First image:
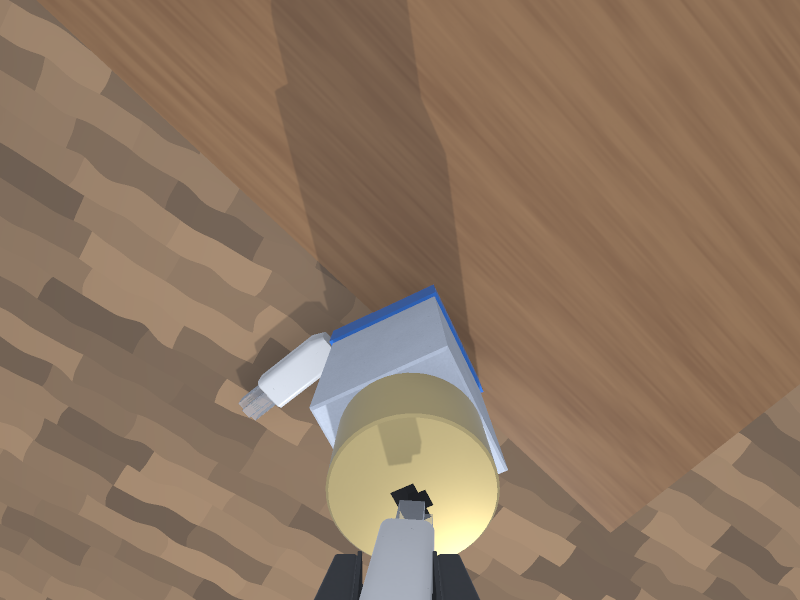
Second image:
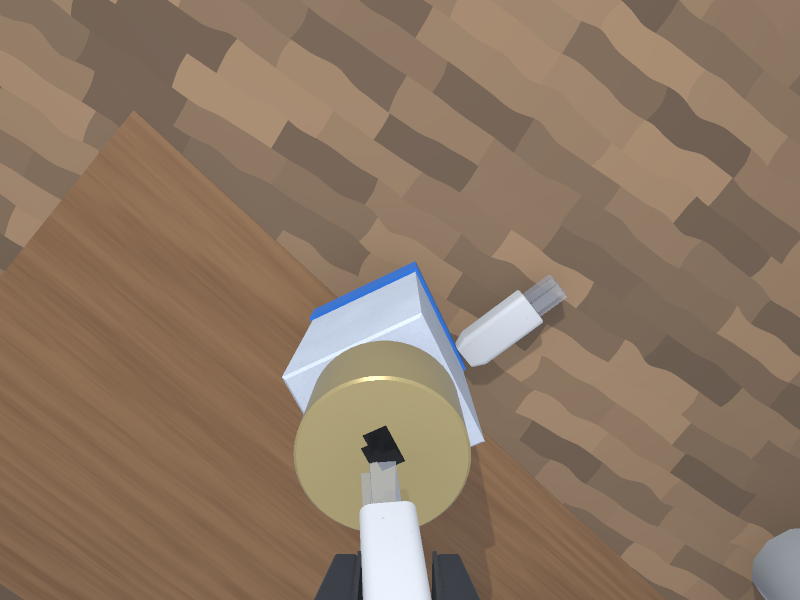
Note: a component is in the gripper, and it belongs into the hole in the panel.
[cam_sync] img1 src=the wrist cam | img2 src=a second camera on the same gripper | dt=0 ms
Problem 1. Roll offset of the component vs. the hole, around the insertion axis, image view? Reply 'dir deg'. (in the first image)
cw 26
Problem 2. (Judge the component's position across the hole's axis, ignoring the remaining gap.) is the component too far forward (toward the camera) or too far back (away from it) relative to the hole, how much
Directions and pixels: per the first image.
too far forward, 2.5 mm
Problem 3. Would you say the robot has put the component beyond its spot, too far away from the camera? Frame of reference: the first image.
No
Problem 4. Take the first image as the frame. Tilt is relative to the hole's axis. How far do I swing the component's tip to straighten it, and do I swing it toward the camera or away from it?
11°, toward the camera
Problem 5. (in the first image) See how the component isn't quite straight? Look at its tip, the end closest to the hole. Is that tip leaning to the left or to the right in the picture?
Right
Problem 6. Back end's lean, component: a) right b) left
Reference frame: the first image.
b
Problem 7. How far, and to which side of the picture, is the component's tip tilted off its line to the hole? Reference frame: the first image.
6° to the right
